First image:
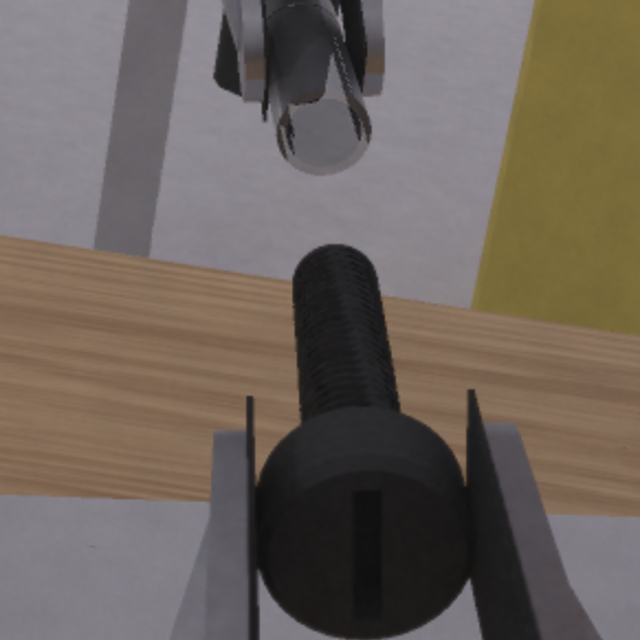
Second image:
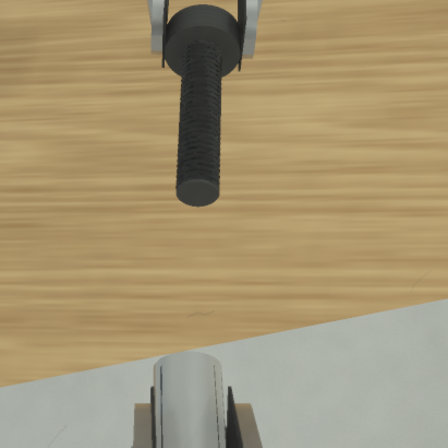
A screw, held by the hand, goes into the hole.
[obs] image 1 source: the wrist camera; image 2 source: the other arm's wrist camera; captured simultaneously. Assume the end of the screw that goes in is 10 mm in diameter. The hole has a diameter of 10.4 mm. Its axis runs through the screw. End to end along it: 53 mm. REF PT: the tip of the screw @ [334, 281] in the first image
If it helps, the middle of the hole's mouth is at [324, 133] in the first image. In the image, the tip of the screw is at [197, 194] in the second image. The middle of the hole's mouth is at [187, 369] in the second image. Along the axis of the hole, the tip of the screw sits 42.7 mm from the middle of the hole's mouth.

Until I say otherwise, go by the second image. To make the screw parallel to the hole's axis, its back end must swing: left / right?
Left
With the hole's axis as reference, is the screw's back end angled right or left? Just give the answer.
Right
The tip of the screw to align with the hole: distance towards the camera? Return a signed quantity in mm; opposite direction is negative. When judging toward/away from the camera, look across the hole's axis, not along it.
-2
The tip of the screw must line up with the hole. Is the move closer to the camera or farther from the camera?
Farther
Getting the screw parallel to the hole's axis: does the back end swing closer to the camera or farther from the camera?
Farther
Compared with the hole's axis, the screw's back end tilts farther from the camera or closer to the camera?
Closer
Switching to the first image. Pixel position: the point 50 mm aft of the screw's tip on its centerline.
[365, 537]
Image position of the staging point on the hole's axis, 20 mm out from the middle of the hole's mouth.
[341, 200]
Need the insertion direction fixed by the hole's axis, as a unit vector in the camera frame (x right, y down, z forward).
[-0.08, -0.40, 0.91]
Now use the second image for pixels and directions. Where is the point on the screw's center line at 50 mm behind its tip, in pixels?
[202, 38]
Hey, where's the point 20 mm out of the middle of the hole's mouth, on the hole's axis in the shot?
[184, 283]
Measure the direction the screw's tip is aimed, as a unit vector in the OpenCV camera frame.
[-0.06, 0.81, -0.59]
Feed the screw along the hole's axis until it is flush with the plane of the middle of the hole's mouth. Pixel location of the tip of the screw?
[206, 364]
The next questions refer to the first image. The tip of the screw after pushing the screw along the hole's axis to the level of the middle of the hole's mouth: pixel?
[297, 122]
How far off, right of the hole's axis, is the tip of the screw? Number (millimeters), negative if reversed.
-3
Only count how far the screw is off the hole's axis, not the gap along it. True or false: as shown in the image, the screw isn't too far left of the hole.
False
